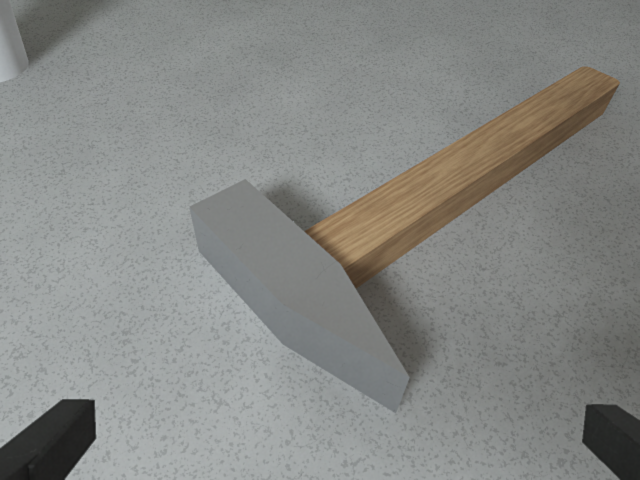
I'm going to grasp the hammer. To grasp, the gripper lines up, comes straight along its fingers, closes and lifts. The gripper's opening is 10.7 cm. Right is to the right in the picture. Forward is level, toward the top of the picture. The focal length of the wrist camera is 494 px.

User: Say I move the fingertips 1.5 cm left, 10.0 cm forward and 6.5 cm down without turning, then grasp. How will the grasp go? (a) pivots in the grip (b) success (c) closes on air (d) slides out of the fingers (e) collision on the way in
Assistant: a

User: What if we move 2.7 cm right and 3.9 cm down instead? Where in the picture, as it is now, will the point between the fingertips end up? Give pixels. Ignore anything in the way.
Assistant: [428, 478]

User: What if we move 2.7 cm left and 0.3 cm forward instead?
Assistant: [220, 403]
